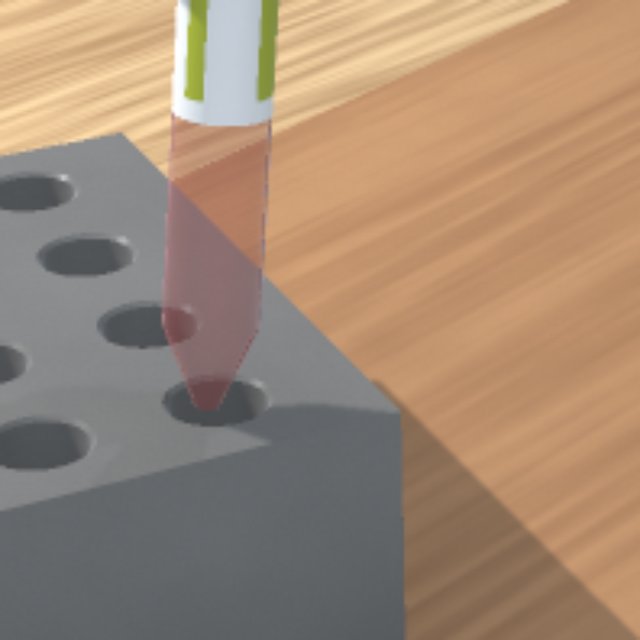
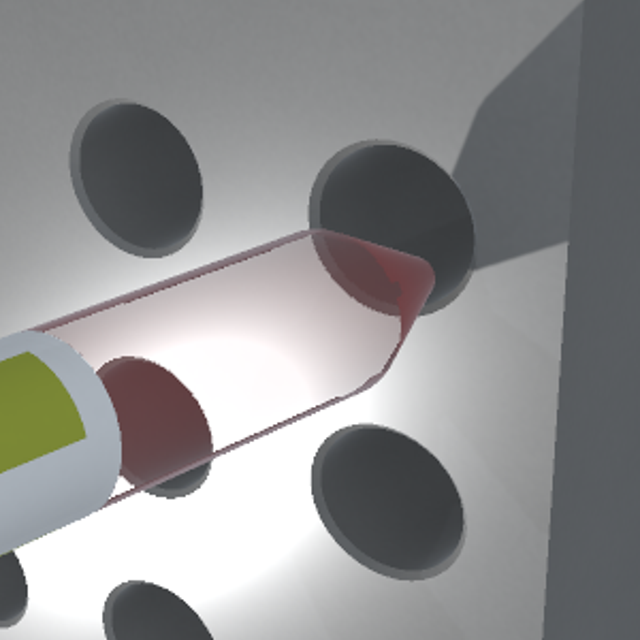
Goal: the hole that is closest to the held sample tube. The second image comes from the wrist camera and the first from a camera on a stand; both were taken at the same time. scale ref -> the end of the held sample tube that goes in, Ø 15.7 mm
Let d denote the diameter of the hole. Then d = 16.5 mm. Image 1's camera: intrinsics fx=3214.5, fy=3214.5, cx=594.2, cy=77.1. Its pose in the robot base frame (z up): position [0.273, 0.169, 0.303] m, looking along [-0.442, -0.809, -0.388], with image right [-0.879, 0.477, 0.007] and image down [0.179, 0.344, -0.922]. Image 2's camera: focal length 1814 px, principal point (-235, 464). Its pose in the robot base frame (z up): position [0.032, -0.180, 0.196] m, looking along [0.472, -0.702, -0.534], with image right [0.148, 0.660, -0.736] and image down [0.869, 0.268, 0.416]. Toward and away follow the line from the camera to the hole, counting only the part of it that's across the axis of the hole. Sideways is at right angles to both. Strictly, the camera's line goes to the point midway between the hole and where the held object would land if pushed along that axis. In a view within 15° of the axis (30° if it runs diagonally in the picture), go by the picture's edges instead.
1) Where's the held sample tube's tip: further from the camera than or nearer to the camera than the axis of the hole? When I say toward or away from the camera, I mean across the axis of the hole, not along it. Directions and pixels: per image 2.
Nearer

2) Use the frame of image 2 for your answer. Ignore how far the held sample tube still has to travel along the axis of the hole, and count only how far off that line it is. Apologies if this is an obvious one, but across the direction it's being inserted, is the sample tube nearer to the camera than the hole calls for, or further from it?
nearer

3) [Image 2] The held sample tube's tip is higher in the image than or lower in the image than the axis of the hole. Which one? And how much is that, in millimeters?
5 mm lower

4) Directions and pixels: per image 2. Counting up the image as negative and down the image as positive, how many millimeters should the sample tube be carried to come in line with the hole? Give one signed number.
-5 mm

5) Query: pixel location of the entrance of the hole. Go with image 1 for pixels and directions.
(217, 399)

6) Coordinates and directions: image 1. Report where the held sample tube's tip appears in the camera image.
(206, 405)

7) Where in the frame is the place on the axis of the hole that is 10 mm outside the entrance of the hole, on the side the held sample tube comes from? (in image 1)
(215, 345)

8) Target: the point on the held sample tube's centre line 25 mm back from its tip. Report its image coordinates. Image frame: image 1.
(214, 261)

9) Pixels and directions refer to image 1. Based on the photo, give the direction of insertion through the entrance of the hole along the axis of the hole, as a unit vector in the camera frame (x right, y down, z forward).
[-0.01, 0.92, 0.39]

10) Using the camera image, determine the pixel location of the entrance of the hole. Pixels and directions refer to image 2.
(390, 229)

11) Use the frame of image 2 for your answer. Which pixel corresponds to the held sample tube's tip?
(416, 276)

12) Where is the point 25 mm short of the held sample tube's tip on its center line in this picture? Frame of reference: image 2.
(248, 344)

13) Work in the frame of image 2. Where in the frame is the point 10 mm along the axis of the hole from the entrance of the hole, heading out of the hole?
(330, 267)

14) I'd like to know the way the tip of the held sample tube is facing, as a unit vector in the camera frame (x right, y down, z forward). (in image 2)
[0.78, -0.29, 0.55]

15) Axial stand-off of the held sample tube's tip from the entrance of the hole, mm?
2 mm

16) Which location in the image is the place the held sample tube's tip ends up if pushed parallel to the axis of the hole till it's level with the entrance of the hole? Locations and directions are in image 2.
(425, 270)

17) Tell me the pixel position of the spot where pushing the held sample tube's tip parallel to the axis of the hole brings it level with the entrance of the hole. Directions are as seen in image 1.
(207, 414)

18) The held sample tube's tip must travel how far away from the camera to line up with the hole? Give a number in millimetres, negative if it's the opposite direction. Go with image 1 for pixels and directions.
5
